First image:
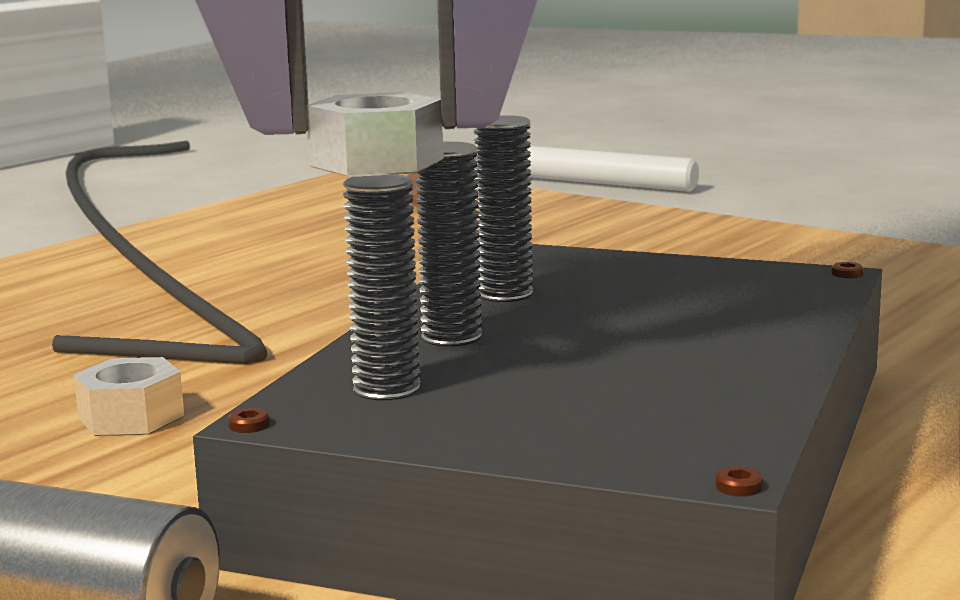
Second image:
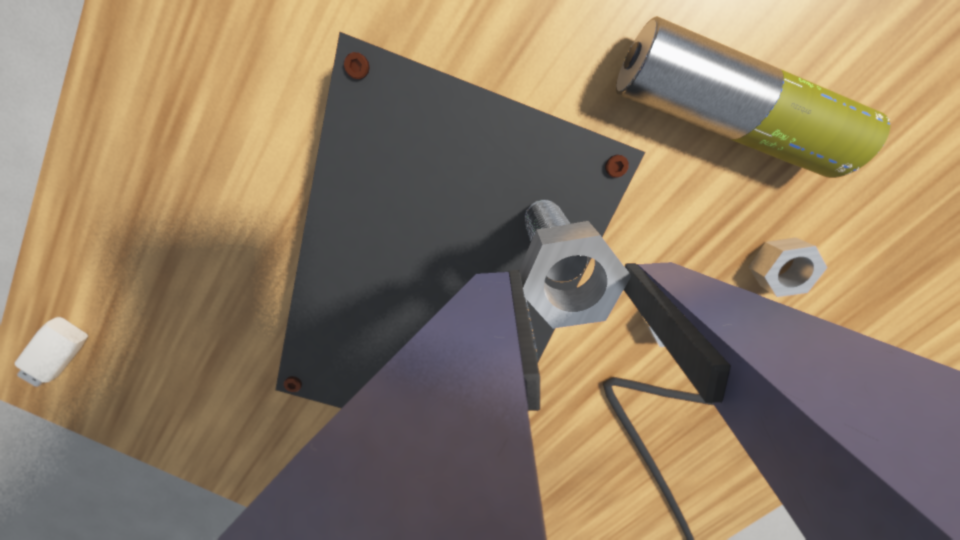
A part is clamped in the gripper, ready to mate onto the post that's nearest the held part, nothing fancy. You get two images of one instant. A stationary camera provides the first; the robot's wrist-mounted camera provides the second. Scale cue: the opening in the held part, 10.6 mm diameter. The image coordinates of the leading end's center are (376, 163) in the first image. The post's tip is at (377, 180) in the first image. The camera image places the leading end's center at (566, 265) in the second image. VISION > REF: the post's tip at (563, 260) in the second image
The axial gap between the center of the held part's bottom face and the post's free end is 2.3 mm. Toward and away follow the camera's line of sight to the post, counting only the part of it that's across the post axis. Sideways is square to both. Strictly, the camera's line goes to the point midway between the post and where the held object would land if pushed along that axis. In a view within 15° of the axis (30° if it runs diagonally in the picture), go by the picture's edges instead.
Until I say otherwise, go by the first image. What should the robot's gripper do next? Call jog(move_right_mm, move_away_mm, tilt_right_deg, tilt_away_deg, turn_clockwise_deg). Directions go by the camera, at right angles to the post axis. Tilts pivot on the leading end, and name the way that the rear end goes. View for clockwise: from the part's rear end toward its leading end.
jog(0.0, 0.0, 0, 0, 0)
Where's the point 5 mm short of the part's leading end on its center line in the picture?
(375, 127)
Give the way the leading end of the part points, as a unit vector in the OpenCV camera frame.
[0.02, 0.96, 0.29]
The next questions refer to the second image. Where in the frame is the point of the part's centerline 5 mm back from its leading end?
(571, 275)
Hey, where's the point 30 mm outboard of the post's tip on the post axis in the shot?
(608, 352)
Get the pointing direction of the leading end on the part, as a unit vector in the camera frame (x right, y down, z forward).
[0.02, -0.40, 0.92]
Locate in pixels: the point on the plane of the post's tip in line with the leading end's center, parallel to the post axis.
(563, 260)
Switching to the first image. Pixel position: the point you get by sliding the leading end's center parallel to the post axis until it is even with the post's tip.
(377, 180)
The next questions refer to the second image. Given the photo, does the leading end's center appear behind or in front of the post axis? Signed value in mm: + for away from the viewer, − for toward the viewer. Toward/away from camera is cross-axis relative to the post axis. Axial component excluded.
0
